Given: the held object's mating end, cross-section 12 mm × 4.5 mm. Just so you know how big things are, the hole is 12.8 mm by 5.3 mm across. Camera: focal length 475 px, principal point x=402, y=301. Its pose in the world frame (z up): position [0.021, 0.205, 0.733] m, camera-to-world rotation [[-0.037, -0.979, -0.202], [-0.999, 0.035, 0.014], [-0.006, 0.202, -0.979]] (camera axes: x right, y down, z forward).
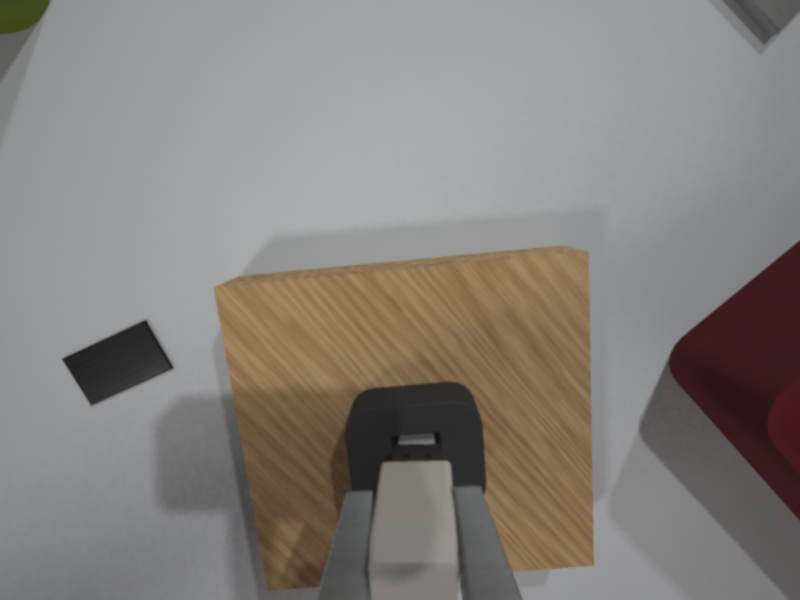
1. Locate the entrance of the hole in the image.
x=416, y=443
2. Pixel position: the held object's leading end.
x=417, y=451
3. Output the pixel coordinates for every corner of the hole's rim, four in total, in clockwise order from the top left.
x=391, y=436, x=439, y=432, x=441, y=450, x=393, y=454
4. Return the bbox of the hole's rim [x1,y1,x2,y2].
[391, 432, 441, 454]
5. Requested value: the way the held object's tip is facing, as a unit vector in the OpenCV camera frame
[0.05, -0.25, 0.97]
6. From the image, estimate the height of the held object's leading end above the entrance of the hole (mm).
4 mm
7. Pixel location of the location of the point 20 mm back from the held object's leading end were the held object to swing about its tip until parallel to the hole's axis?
x=419, y=498
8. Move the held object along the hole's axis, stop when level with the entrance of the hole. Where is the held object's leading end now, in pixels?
x=417, y=443
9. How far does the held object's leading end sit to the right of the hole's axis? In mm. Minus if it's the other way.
0
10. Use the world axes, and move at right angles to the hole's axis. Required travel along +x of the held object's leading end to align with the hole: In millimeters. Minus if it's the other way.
0
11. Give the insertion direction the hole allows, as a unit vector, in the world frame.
[0.00, 0.00, -1.00]
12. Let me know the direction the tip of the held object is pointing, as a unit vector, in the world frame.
[0.05, -0.04, -1.00]
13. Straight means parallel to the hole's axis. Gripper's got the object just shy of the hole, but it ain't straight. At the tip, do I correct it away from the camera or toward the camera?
Away
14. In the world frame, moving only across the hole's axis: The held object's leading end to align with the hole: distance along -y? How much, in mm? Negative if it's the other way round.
0
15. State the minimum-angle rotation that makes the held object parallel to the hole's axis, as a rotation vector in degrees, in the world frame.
[3, 3, 0]
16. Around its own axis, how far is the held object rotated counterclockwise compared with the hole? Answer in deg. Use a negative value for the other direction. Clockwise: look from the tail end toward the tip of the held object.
-2
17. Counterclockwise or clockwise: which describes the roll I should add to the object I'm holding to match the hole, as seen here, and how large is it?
Counterclockwise, 2°.
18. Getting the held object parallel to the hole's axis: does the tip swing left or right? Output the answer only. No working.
Left
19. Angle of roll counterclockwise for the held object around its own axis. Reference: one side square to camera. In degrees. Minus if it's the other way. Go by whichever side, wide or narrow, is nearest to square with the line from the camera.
5
